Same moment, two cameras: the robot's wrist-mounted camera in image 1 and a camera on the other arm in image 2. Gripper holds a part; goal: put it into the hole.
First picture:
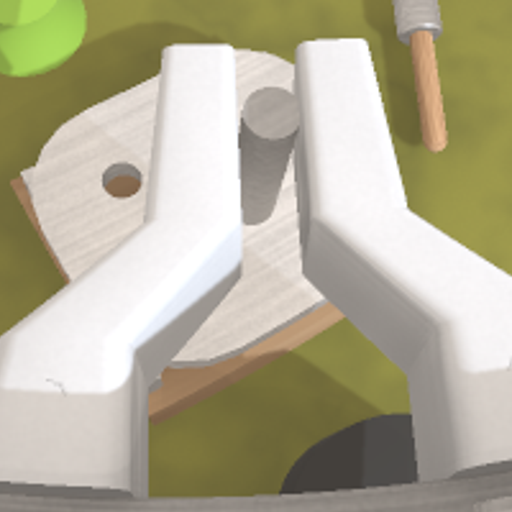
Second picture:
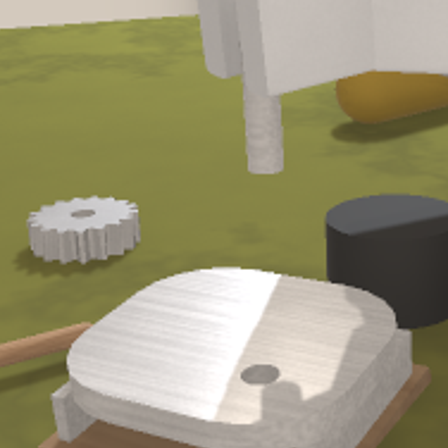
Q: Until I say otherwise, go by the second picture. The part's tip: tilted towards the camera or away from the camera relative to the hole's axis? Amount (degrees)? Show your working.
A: If it were straight, the part would be seen about 70° from end-on
It's seen about 73° from end-on
Its tail end leans 73 - 70 = 3° away from the camera, so its tip points towards the camera
So: Towards, 3°

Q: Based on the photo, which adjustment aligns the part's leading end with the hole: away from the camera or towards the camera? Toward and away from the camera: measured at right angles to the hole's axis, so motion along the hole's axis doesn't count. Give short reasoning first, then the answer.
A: The second picture: tip at (266, 168), hole at (260, 374)
The first picture: tip at (250, 203), hole at (122, 180)
Let g be the gap along the axis, d the offset away from the second picture's camera, and s the offset to the right in the second picture
s ≈ 4.9 mm
In the second picture it looks 41.2 mm out along the axis: 0.86 g + 0.52 d - 0.01 s = 41.2
In the first picture it looks -7.1 mm out along the axis: 0.39 g - 0.57 d - 0.72 s = -7.1
Solving: g = 31.2 mm, d = 27.6 mm
So: Towards

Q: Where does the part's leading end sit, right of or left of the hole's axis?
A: Right
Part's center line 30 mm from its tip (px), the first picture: (268, 130)
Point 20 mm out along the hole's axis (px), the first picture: (114, 137)
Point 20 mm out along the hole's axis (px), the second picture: (251, 281)
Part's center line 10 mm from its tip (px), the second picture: (263, 121)
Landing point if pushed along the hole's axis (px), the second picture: (278, 305)
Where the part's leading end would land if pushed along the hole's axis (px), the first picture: (243, 263)

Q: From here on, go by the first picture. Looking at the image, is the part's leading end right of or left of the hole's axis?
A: Right

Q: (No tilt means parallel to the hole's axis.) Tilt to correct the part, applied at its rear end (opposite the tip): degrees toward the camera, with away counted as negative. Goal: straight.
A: -3°

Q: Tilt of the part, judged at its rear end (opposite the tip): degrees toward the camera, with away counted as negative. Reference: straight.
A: 3°
